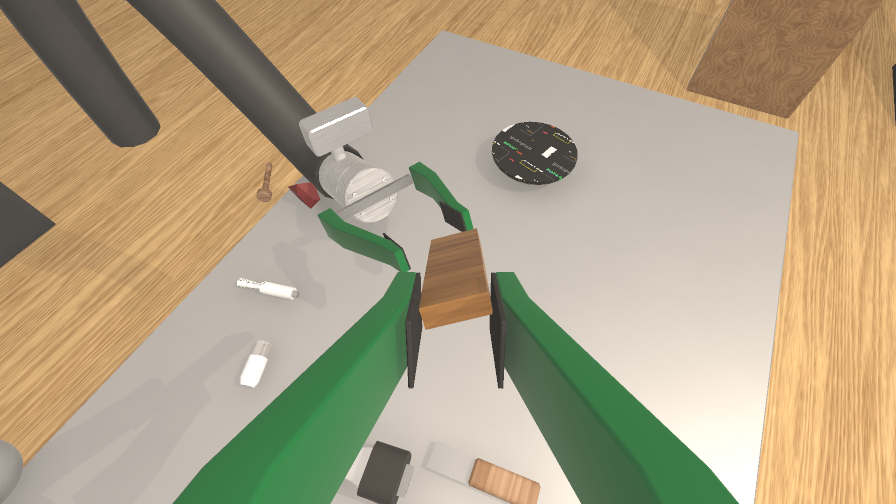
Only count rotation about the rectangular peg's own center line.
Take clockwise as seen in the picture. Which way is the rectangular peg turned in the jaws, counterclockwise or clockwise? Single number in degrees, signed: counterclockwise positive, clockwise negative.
+15
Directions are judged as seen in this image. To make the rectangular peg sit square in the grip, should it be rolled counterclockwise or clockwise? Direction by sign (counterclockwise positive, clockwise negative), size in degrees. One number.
-15
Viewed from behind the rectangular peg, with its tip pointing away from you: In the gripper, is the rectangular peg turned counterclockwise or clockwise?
counterclockwise
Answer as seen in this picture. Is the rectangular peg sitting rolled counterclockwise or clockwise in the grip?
counterclockwise
